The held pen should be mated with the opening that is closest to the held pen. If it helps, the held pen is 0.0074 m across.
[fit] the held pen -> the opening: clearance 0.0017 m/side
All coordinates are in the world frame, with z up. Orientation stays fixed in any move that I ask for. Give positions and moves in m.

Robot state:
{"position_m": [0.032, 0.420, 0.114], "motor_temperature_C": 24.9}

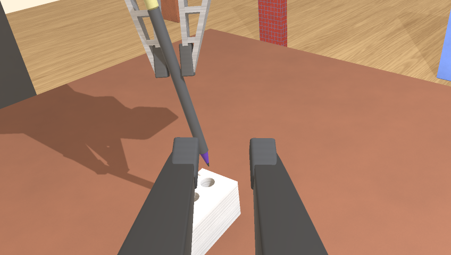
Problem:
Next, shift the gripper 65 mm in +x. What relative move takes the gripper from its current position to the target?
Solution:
[0.065, 0.000, 0.000]
